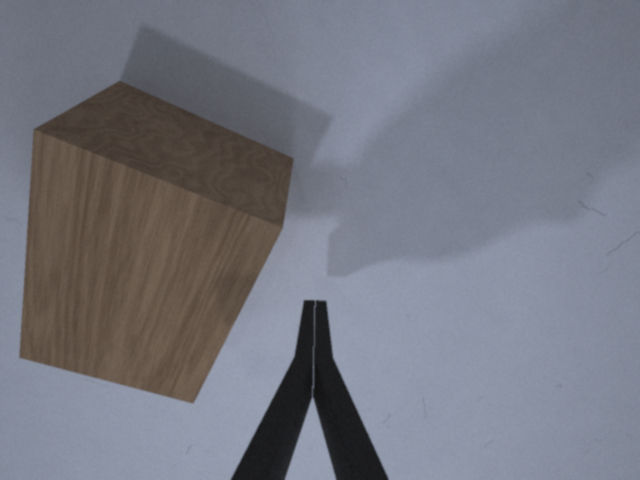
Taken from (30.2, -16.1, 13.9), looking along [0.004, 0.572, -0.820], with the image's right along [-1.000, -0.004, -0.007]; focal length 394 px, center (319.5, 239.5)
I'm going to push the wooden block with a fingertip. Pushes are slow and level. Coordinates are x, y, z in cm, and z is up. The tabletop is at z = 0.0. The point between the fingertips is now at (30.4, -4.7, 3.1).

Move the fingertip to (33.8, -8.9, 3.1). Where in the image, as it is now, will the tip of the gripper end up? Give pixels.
(213, 230)

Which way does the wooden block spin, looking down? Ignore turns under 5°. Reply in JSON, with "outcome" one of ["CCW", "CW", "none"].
{"outcome": "CCW"}

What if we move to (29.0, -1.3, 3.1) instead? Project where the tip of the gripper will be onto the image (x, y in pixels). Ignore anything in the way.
(348, 376)

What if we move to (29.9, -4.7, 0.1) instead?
(327, 272)

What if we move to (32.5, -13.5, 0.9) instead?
(249, 69)

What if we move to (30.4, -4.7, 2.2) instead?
(315, 304)

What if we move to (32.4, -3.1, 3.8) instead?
(265, 361)

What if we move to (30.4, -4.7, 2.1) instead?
(315, 303)

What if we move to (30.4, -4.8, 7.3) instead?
(312, 424)
